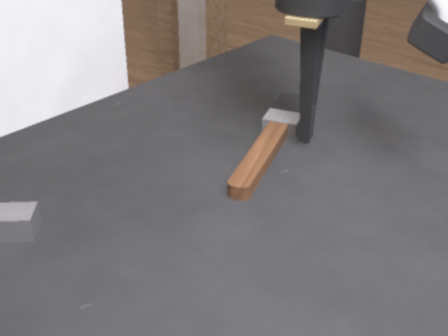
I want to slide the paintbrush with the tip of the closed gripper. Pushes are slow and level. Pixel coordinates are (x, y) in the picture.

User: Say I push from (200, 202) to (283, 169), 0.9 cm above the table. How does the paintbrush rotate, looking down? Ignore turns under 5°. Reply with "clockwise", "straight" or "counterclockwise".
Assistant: counterclockwise
